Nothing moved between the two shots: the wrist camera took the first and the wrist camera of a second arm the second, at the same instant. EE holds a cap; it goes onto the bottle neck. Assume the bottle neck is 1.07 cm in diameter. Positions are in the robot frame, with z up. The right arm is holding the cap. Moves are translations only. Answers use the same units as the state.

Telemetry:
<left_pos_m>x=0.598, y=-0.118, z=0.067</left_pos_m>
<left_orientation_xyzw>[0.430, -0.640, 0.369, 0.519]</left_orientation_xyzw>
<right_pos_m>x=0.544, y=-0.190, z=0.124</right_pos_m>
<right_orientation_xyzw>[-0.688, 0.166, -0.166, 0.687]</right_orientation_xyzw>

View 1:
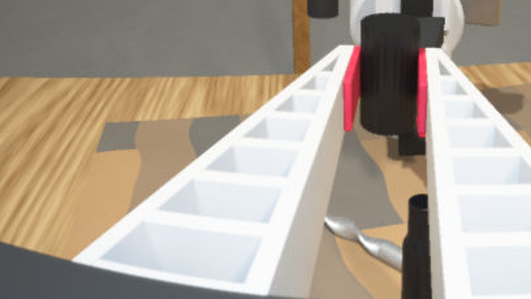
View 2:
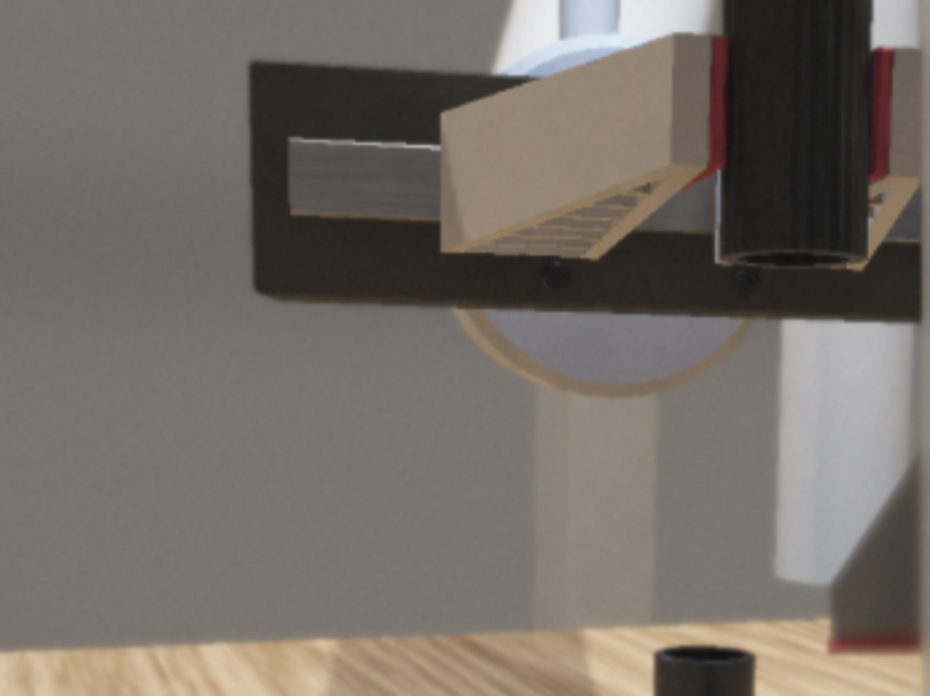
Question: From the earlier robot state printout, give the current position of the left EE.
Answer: x=0.598, y=-0.118, z=0.067

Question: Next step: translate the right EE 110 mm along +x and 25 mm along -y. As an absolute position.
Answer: x=0.654, y=-0.215, z=0.124

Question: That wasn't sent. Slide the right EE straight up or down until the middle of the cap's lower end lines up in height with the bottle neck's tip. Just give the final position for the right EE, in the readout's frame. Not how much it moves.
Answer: x=0.544, y=-0.190, z=0.083
